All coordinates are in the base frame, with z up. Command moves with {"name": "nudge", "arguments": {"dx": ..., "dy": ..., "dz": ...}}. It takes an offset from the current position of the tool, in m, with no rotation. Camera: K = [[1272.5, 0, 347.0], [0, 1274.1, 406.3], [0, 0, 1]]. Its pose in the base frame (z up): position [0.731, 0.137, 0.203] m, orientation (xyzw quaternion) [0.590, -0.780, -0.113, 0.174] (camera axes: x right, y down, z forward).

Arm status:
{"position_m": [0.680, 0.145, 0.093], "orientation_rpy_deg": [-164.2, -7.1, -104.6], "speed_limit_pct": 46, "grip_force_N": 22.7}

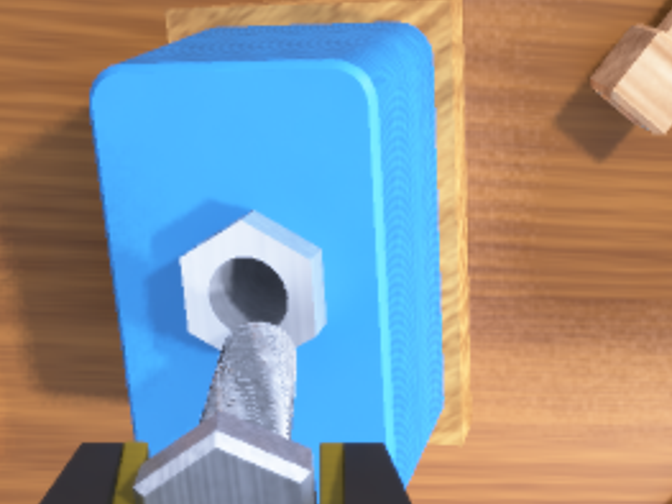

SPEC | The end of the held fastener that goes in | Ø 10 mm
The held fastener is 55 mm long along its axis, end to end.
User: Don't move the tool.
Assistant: {"name": "nudge", "arguments": {"dx": 0.000, "dy": 0.000, "dz": 0.000}}
